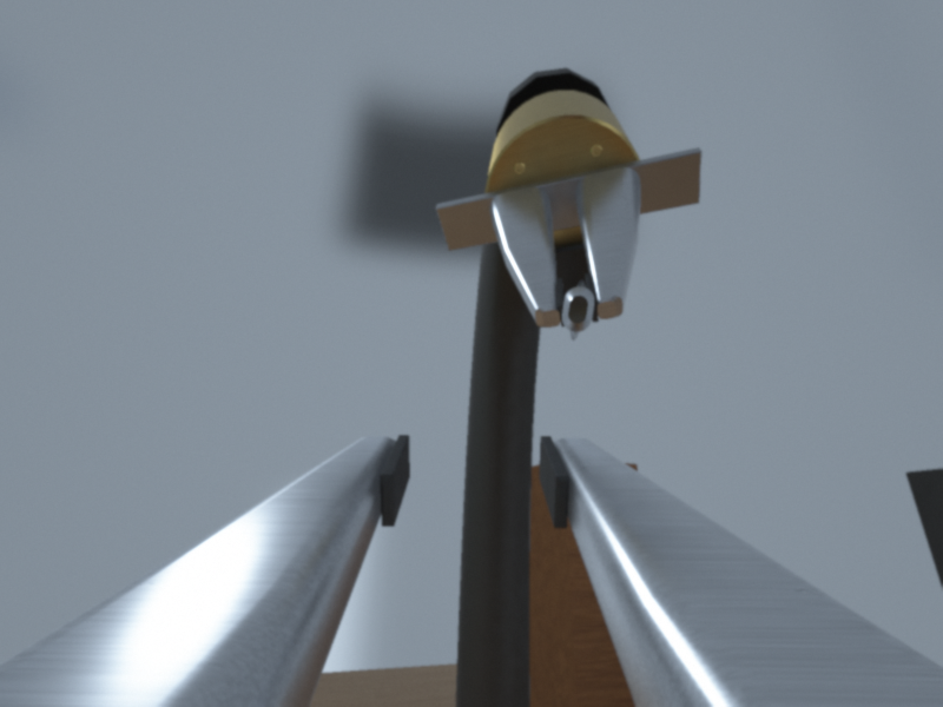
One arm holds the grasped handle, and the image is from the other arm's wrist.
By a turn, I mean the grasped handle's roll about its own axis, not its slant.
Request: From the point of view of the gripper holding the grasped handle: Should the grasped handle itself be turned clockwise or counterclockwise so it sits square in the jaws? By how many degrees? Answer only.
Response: clockwise, 16°
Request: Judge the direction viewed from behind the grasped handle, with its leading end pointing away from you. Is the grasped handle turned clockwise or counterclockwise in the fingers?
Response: counterclockwise
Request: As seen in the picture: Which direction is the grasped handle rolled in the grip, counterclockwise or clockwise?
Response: clockwise
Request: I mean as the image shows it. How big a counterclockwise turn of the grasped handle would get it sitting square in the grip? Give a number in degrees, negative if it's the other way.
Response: +16
